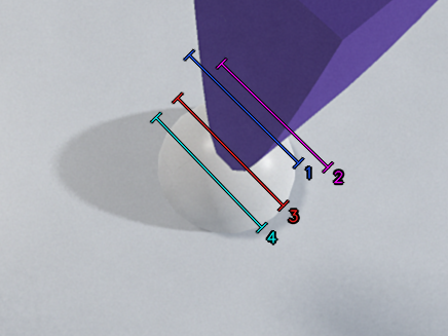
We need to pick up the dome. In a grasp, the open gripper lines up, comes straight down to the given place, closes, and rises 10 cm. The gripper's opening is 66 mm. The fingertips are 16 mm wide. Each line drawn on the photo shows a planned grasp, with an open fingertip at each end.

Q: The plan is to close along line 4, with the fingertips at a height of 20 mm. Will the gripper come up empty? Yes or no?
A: Yes
